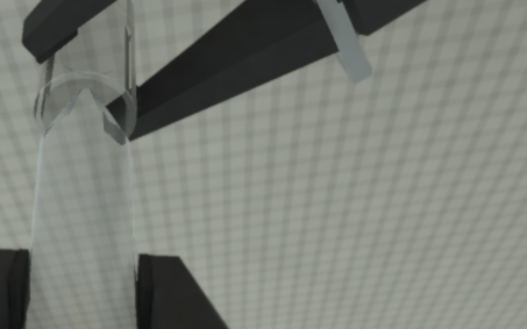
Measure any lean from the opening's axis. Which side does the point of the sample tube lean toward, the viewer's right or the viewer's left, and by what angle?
The viewer's left, 2°

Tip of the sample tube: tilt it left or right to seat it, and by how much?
Right by 2°

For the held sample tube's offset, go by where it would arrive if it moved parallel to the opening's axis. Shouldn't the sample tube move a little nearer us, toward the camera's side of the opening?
No

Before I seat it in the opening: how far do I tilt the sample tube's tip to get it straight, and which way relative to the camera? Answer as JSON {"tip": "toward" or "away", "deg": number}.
{"tip": "away", "deg": 3}
